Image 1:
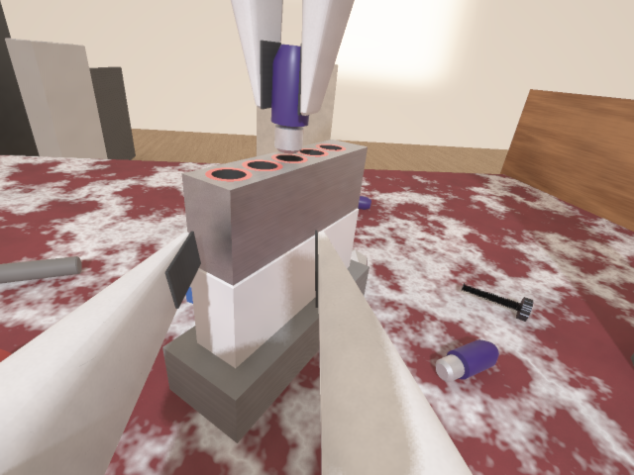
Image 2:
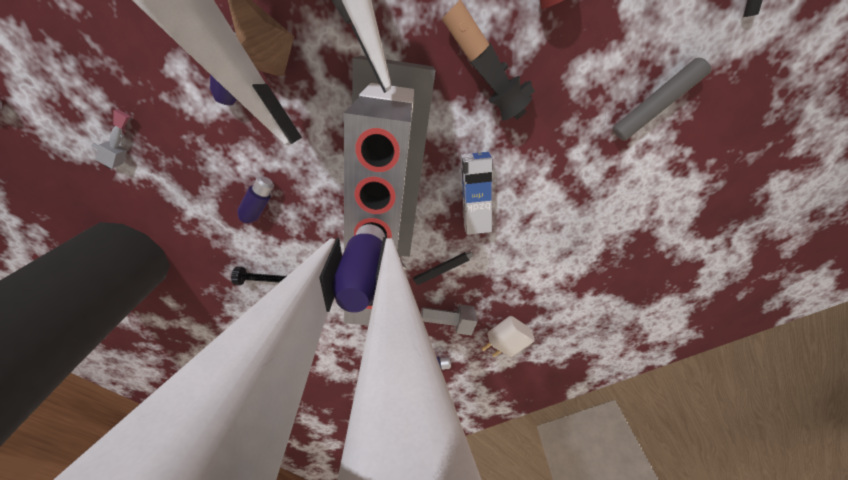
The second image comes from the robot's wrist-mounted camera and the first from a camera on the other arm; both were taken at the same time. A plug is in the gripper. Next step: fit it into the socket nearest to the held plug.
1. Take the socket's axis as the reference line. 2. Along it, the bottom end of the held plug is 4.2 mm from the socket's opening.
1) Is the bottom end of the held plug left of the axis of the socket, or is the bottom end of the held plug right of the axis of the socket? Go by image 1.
left
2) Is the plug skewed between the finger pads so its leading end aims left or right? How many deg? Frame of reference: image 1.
1 degree left
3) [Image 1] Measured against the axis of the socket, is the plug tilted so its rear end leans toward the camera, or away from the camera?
toward
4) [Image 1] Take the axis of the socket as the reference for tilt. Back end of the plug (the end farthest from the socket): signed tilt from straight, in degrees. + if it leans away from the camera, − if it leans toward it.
-2°
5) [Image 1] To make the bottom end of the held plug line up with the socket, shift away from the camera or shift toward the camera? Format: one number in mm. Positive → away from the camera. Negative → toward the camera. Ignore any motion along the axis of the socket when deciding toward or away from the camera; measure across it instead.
+2.2
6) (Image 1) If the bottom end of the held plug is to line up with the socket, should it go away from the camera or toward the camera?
away
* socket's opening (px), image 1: (289, 158)
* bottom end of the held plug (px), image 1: (288, 151)
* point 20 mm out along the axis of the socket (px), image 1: (291, 118)
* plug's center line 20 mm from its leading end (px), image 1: (290, 109)
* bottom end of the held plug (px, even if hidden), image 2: (371, 234)
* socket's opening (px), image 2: (372, 234)
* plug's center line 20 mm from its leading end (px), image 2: (364, 258)
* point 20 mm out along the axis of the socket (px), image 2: (367, 257)
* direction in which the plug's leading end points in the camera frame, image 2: [0.01, -0.54, 0.84]
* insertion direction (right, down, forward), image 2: [-0.01, -0.55, 0.84]
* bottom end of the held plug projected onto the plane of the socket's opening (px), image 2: (372, 230)
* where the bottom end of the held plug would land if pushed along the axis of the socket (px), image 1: (287, 159)
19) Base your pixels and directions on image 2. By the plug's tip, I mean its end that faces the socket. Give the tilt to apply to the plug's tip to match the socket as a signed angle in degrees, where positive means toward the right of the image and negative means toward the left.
-2°
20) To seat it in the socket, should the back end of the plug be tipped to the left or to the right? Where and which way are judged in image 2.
right
